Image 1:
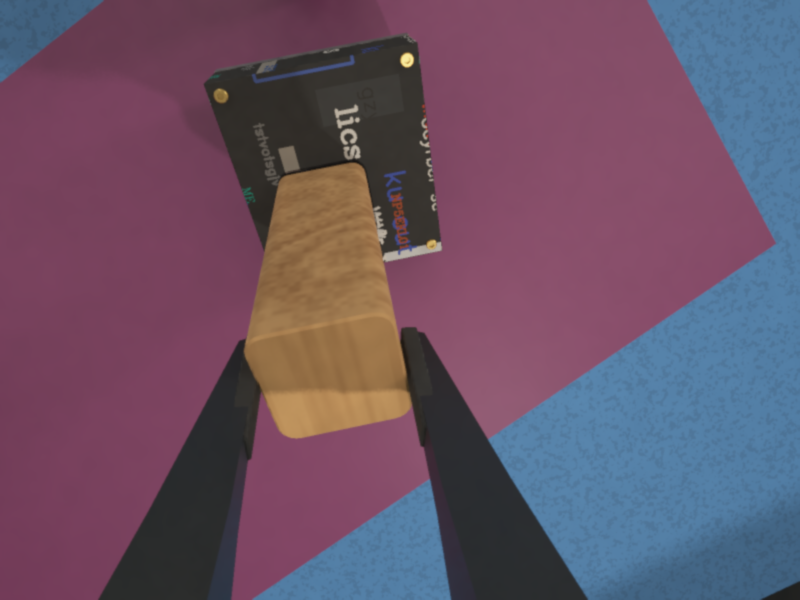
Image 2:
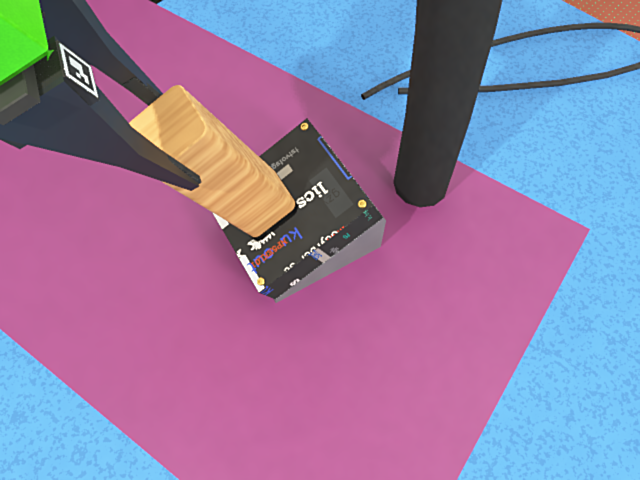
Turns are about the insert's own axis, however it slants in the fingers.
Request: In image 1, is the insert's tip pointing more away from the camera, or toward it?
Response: Away

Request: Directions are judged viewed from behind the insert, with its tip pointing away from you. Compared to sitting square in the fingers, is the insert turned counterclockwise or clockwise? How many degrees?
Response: 12° counterclockwise
